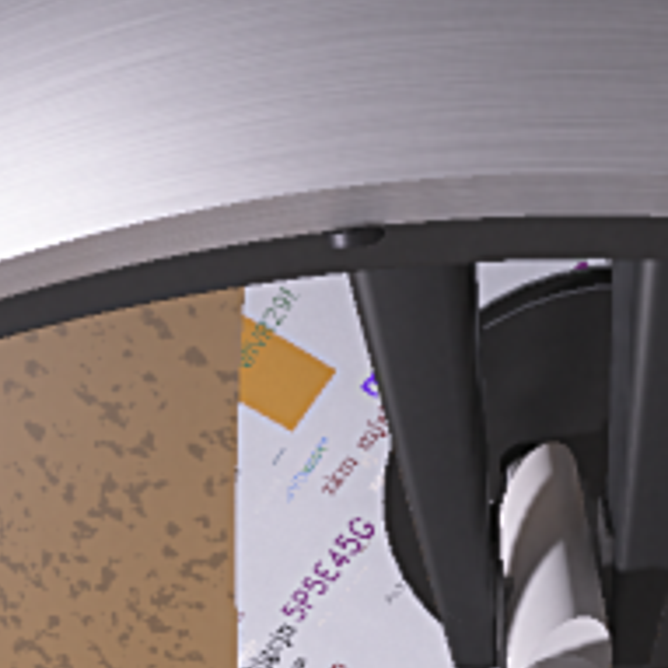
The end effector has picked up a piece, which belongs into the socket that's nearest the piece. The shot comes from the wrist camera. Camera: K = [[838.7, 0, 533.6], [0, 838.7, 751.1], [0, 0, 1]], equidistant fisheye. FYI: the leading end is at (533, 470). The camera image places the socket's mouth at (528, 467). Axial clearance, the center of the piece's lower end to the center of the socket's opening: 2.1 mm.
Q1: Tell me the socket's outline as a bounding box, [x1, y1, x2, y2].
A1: [500, 443, 556, 490]
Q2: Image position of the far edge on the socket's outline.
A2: (530, 490)
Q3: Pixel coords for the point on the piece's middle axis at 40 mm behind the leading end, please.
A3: (552, 623)
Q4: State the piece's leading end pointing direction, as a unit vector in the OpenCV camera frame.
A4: [-0.07, -0.78, 0.62]
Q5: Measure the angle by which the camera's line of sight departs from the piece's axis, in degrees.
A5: 32 deg
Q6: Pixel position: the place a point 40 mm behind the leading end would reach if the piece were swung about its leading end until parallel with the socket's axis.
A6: (543, 620)
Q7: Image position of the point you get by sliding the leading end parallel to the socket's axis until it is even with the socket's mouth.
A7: (532, 464)
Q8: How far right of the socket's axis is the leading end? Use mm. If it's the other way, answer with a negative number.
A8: 1
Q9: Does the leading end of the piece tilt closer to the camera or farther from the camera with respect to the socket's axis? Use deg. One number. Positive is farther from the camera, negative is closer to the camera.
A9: -1
